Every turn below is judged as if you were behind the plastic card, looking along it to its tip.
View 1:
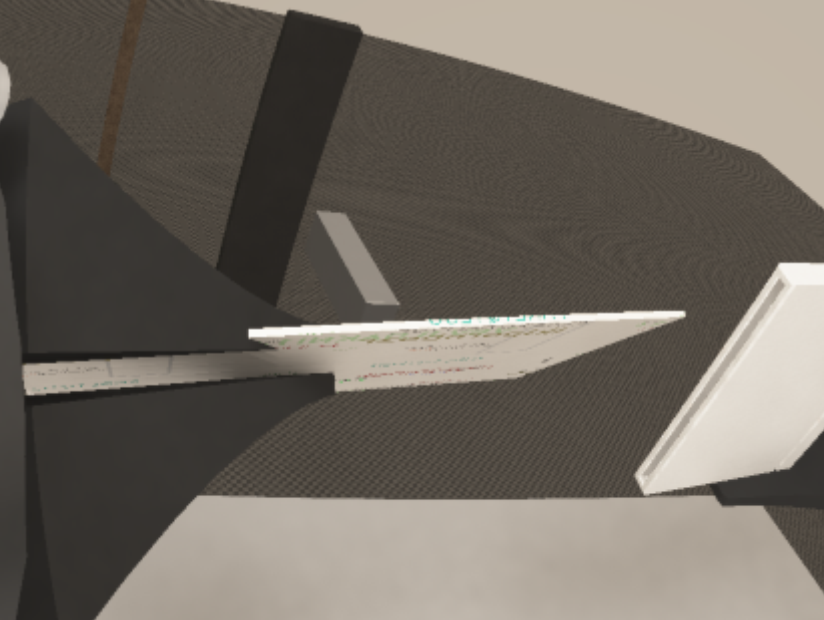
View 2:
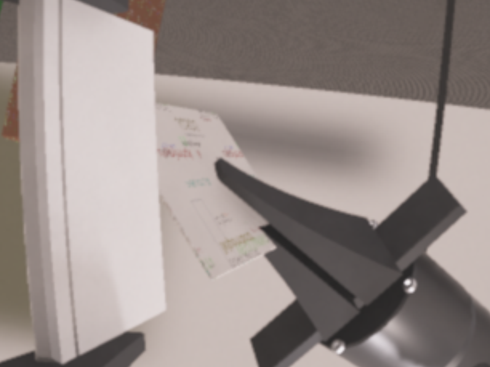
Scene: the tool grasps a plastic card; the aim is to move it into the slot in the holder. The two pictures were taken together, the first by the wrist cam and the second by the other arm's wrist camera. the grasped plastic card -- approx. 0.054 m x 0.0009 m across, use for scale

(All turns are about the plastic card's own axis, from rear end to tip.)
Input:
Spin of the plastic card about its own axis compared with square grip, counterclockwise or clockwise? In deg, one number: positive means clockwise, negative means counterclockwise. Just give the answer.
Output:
-9
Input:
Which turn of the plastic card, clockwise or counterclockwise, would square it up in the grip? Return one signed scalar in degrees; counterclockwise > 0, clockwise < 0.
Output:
-9
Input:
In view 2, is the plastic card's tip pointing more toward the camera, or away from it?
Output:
toward
